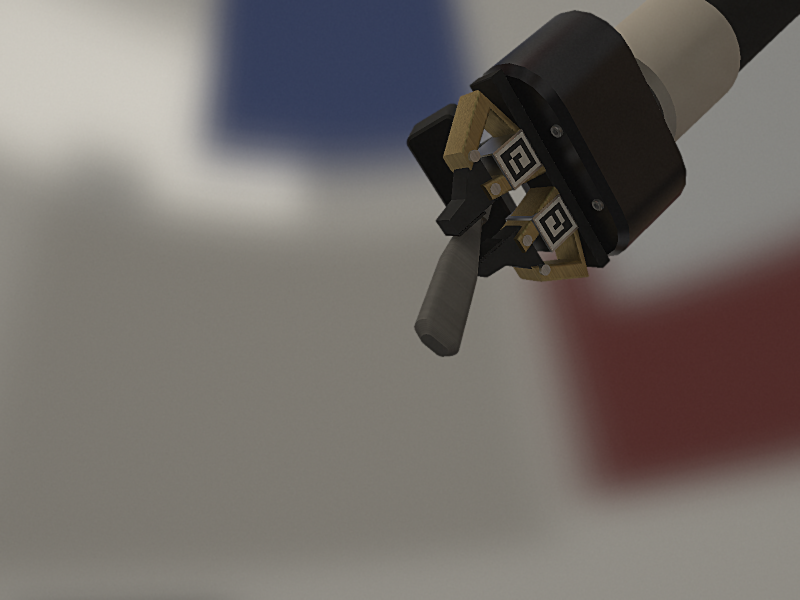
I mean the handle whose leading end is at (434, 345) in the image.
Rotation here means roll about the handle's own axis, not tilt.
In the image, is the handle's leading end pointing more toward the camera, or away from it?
Toward

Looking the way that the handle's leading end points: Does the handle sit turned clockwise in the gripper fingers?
Yes
